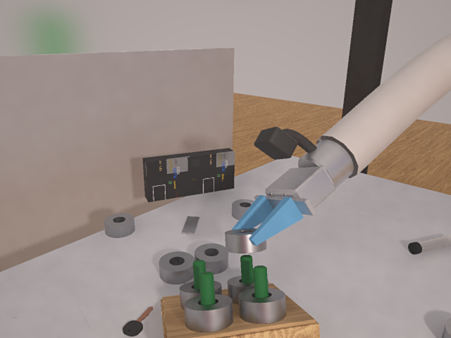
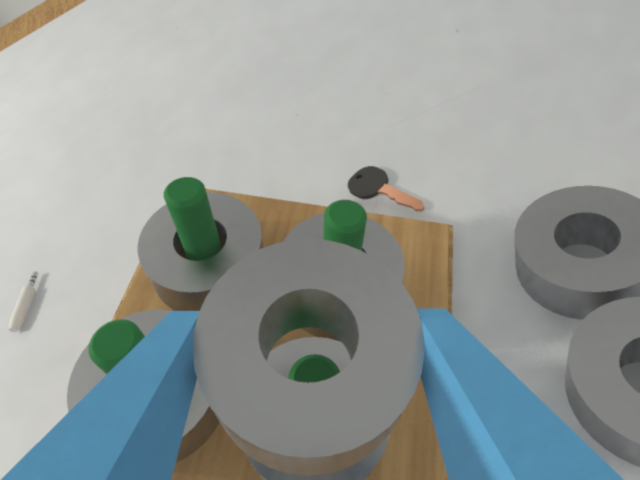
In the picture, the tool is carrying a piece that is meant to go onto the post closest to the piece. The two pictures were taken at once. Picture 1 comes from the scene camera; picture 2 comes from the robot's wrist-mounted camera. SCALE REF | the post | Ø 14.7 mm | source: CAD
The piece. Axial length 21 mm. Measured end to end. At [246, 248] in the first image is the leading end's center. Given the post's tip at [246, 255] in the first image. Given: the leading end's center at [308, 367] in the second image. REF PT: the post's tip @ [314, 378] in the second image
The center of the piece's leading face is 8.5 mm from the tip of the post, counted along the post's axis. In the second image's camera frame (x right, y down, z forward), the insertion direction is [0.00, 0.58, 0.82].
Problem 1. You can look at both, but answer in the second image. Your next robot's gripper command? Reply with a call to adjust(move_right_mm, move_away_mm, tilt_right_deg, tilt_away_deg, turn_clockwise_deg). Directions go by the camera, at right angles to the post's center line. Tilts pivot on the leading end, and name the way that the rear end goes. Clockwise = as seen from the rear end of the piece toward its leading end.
adjust(1.6, 0.1, 0, 0, 0)
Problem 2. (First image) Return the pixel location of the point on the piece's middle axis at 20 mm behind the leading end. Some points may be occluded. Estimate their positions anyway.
[245, 232]
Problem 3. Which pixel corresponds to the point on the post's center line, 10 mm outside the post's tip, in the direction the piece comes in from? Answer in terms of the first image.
[245, 247]
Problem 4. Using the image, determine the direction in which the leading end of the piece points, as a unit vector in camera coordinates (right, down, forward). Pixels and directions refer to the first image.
[0.06, 1.00, -0.01]
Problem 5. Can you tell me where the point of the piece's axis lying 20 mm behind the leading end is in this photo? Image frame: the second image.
[308, 334]
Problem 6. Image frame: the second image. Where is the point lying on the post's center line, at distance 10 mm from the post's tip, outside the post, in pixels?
[315, 364]
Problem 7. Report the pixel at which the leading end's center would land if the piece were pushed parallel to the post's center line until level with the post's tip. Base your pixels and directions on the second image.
[309, 378]
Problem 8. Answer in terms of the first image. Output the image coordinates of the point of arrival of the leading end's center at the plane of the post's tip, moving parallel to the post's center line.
[246, 256]
